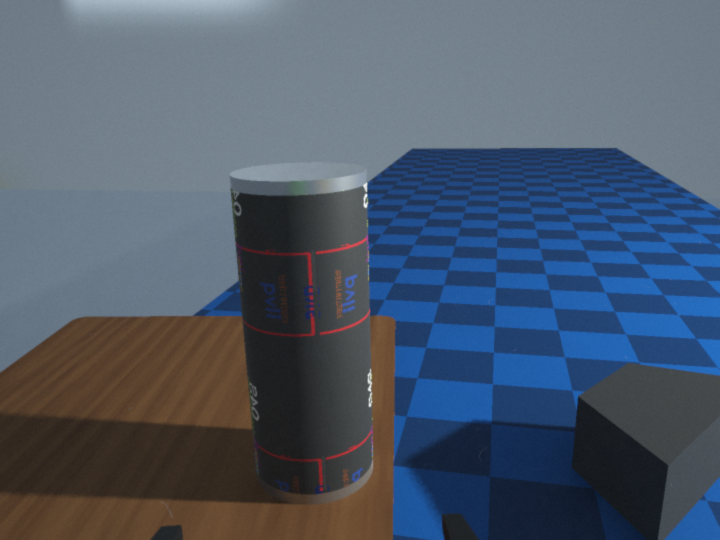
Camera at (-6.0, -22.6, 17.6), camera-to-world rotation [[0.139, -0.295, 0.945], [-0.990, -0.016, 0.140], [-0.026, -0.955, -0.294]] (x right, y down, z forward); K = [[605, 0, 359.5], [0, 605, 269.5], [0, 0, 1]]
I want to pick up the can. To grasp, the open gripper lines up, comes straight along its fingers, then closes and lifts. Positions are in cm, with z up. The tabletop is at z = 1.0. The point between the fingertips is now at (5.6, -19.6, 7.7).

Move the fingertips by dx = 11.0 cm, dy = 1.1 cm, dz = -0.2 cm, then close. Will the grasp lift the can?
No.

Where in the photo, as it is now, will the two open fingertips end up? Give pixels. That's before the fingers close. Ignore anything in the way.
(268, 344) and (416, 339)

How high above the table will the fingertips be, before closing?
6.5 cm

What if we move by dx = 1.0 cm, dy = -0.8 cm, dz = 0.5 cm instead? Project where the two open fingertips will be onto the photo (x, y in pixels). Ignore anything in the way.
(226, 487) and (474, 477)

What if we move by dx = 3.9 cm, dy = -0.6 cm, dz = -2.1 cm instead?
(264, 497) and (463, 489)

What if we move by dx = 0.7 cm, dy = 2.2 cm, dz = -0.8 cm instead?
(113, 530) and (354, 520)

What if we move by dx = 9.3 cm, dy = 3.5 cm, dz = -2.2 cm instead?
(201, 406) and (354, 400)

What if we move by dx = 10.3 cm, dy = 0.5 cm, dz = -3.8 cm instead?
(284, 430) and (431, 424)

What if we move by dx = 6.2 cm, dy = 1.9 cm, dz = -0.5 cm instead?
(207, 410) and (388, 403)
